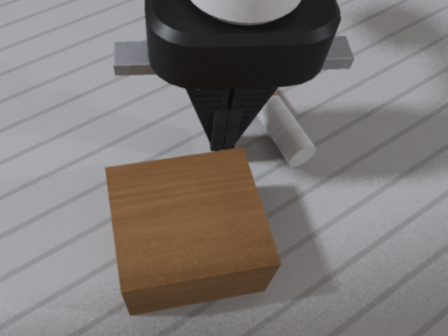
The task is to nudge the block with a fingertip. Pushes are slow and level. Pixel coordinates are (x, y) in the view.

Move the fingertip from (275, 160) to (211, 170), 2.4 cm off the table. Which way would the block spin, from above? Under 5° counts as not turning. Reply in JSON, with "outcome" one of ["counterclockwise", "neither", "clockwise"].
{"outcome": "counterclockwise"}
